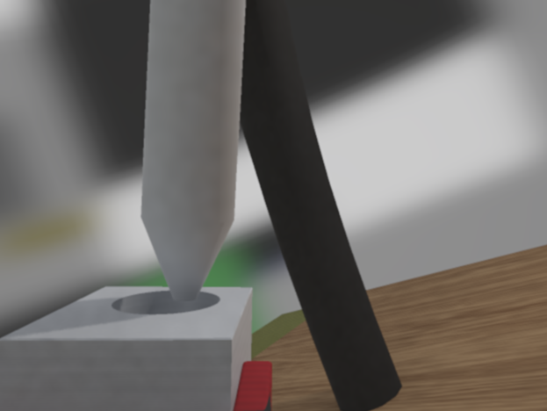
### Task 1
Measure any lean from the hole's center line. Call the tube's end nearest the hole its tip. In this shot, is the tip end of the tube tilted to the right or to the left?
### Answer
It's tilted to the left.

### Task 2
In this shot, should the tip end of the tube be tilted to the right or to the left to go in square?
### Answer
It should be tilted to the right.

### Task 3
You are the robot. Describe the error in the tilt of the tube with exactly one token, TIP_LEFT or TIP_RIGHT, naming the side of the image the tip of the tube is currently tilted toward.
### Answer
TIP_LEFT

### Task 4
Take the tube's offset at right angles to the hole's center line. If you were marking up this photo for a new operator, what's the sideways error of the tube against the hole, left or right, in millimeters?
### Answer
Right, 3.8 mm
